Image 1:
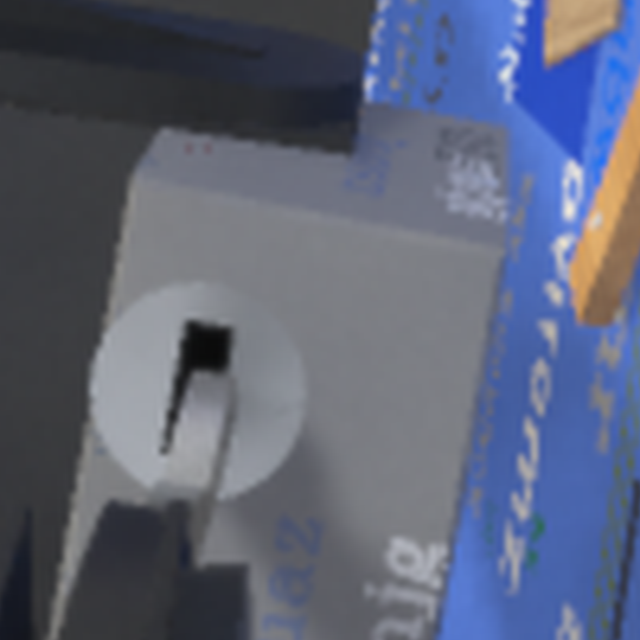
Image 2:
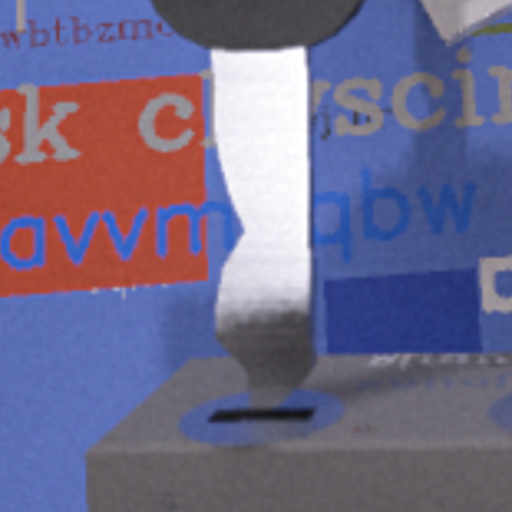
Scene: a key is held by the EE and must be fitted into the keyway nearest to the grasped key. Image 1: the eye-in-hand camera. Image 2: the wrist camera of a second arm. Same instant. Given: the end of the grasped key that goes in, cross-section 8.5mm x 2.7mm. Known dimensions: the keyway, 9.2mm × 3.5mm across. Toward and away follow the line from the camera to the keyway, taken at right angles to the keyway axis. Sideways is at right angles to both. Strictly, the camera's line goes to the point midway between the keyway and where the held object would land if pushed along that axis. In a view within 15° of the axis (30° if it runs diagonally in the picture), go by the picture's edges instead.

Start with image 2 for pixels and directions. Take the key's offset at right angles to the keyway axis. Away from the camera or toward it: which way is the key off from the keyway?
away
